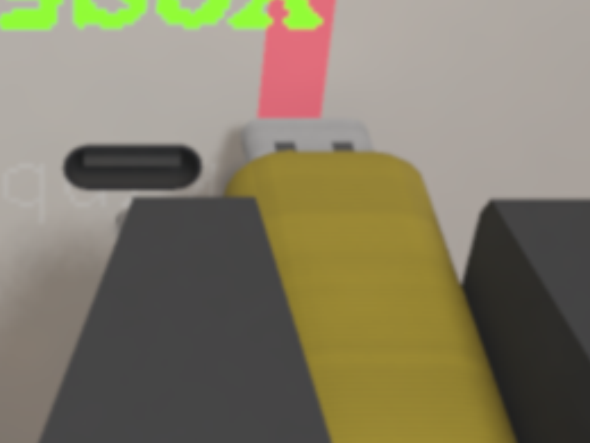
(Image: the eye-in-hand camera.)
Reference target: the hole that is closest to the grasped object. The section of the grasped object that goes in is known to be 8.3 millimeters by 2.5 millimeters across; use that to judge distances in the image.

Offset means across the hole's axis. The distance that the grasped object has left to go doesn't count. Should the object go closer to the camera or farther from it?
Farther
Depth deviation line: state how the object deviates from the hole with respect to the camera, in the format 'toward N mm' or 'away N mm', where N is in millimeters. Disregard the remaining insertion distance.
toward 1.5 mm
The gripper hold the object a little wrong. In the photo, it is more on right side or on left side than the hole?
Right side
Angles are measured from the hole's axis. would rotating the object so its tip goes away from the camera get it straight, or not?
yes
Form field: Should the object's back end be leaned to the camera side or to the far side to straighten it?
The back end should be leaned 4.7° to the camera side.
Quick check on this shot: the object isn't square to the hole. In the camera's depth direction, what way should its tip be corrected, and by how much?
Away from the camera, 4.7°
